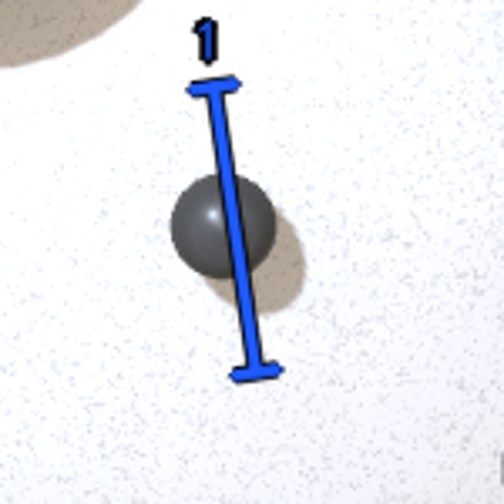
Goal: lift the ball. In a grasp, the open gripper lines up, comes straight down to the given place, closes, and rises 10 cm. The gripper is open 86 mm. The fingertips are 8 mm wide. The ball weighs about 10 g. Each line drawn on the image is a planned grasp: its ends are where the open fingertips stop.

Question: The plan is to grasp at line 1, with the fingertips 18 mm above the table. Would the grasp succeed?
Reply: Yes
